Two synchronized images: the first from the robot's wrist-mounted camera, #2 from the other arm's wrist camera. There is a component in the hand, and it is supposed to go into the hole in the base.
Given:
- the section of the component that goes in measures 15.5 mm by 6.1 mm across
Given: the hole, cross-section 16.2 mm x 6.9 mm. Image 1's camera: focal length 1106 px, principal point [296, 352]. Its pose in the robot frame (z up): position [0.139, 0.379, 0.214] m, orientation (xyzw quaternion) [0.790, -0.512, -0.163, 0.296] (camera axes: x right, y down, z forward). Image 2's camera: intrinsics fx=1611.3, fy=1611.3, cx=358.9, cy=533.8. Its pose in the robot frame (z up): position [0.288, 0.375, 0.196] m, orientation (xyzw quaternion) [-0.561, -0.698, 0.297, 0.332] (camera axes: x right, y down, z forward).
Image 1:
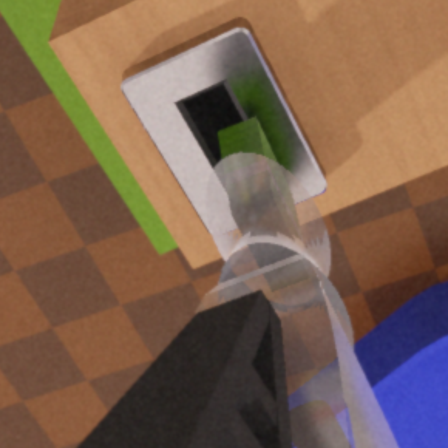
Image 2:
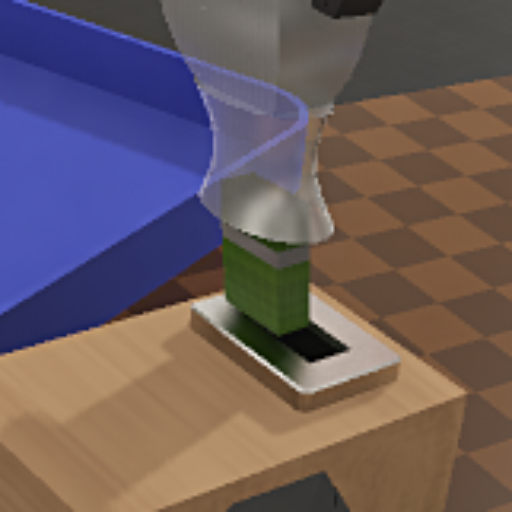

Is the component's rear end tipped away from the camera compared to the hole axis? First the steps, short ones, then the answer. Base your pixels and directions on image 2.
Tip at [267, 313]
30 mm back along its center line: [263, 132]
If it were straight, that would be at [286, 138]
The difference has a component of 4.6 px away from the camera
At about 2.76 px/mm, that's 4.6 / 2.76 = 1.7 mm
Its rear end leans asin(1.7 / 30) = 3° that way, so its tip points toward the camera
Answer: yes

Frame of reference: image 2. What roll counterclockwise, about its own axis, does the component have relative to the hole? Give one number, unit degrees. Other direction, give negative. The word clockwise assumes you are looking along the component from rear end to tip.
-4

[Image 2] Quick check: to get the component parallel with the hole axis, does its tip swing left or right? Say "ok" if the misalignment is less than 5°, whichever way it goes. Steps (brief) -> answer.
Tip at [267, 313]
30 mm back along its center line: [263, 132]
If it were straight, that would be at [286, 138]
The difference has a component of 23.8 px left
At about 6.7 px/mm, that's 23.8 / 6.7 = 3.6 mm
Its rear end leans asin(3.6 / 30) = 7° that way, so its tip points right
Answer: left

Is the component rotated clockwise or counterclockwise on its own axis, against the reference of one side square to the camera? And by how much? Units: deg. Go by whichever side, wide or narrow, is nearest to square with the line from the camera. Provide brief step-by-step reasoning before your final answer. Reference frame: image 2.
Across its tip, its midline runs from [252, 318] to [282, 308]
Square to the camera, that would run from [249, 313] to [285, 313]
So it's rolled about 34° counterclockwise
Answer: counterclockwise, 34°

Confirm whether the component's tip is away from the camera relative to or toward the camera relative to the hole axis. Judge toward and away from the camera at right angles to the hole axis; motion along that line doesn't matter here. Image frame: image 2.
away

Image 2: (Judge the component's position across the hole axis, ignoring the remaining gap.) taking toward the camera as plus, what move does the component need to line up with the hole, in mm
+1.5 mm
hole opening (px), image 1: [227, 140]
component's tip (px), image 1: [255, 161]
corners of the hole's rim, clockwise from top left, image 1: [182, 105], [223, 86], [271, 173], [231, 190]
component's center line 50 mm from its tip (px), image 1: [303, 400]
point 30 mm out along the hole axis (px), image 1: [226, 252]
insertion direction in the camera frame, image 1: [-0.05, -0.64, 0.77]
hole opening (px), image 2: [295, 330]
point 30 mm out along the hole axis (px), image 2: [316, 157]
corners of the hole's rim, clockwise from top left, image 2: [247, 312], [280, 302], [344, 348], [311, 359]
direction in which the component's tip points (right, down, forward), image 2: [-0.01, 0.83, 0.56]
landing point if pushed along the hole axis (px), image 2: [266, 322]
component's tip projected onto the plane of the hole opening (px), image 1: [255, 156]

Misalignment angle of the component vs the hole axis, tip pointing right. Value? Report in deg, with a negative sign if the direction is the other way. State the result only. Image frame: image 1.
-6

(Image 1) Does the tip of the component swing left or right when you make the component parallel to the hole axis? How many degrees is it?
right, 6°

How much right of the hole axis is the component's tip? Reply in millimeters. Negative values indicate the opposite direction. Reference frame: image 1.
4.2

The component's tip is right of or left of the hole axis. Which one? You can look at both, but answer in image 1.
right
